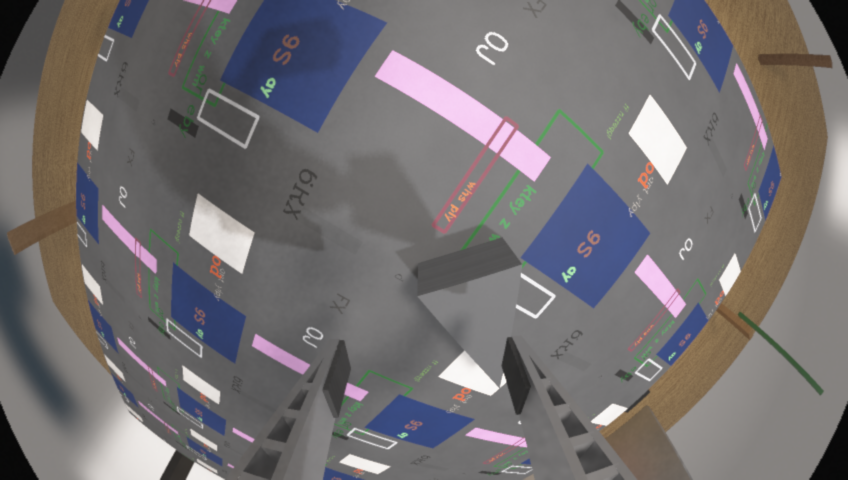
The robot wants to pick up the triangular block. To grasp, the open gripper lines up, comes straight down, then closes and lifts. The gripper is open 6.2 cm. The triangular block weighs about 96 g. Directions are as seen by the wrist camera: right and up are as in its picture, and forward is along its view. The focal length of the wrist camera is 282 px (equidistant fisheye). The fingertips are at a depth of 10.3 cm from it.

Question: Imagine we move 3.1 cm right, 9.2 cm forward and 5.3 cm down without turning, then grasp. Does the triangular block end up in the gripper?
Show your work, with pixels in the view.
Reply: Open fingertips: (425, 371) and (506, 366)
Their height above the table: 1.7 cm
Way in: clear.
The fingers overlap it by 2.3 cm from their tips.
Width at the pads: 0.4 cm
Once gripped, the pads press on it about 15° from head-on.
Weight: about 96 g
Center of mass: (477, 306), 5.9 cm horizontally from the middle of where it's gripped
The pads can hold that.
Answer: Yes
